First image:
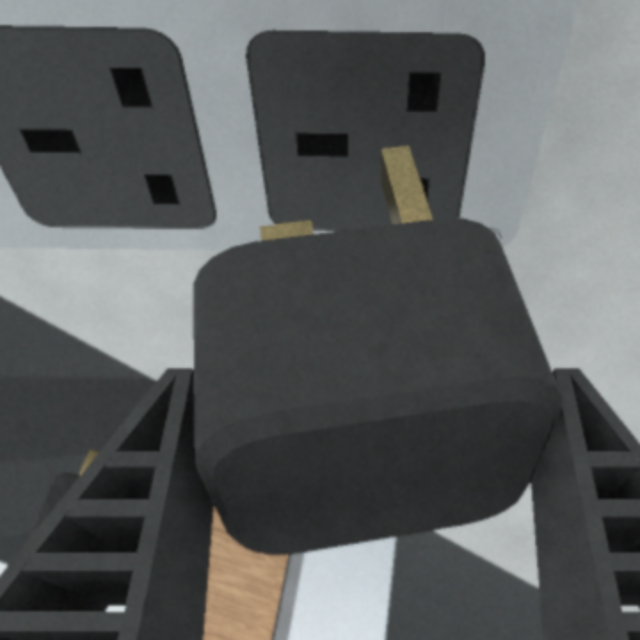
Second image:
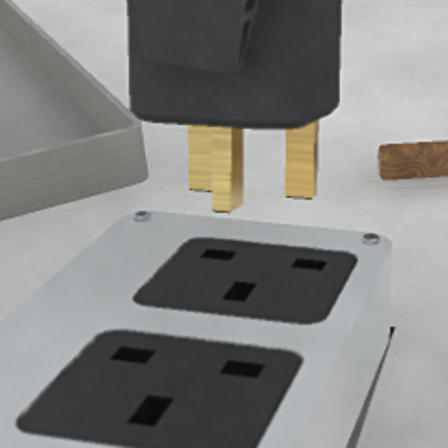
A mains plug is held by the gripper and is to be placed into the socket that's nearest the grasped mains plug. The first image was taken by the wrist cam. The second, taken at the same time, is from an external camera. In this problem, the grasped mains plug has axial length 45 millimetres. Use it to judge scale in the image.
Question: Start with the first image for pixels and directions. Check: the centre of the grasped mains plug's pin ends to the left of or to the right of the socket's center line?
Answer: Left
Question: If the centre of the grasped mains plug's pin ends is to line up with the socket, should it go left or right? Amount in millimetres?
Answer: 5 mm right
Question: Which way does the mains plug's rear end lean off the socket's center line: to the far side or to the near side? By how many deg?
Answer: 1 deg to the near side
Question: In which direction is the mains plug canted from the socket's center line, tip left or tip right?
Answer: Left
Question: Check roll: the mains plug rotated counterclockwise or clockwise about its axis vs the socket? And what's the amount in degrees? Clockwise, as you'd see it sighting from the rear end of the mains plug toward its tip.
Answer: 1 deg counterclockwise
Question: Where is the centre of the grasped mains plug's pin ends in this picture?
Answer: (333, 224)
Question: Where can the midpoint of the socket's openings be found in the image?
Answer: (365, 145)
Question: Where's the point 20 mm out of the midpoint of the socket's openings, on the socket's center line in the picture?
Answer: (364, 226)
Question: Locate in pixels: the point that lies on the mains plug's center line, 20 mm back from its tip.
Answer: (353, 322)
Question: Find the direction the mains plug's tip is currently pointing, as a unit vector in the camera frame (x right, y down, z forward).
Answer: [-0.17, -0.78, 0.60]
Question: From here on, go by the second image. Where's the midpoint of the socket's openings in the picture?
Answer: (250, 276)
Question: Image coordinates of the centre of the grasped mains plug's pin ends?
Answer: (239, 202)
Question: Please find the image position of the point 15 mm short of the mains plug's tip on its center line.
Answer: (239, 131)
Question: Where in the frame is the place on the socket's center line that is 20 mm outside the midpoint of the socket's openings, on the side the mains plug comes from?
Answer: (247, 193)
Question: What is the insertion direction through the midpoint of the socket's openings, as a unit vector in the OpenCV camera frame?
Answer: [-0.02, 0.91, 0.41]
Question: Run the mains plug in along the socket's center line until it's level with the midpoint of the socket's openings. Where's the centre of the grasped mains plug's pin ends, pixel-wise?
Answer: (242, 286)
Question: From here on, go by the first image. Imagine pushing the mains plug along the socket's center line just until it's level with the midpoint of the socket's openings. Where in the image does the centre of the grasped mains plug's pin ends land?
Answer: (337, 144)
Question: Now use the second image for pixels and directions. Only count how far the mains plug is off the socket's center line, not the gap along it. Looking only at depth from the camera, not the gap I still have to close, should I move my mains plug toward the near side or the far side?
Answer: Toward the far side.
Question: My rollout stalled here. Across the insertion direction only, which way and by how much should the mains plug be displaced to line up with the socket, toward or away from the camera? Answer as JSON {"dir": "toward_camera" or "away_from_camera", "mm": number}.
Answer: {"dir": "away_from_camera", "mm": 5}
